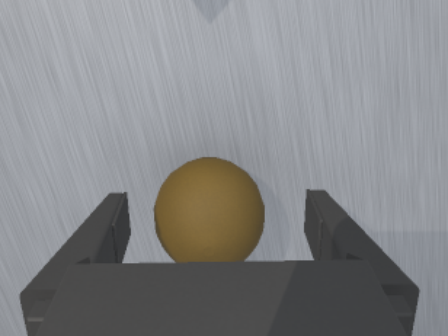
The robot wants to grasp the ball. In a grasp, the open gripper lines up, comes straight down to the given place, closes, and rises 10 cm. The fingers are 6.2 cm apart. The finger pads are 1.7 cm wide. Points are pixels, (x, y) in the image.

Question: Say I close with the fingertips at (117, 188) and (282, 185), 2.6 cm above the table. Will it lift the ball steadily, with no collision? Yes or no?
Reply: Yes
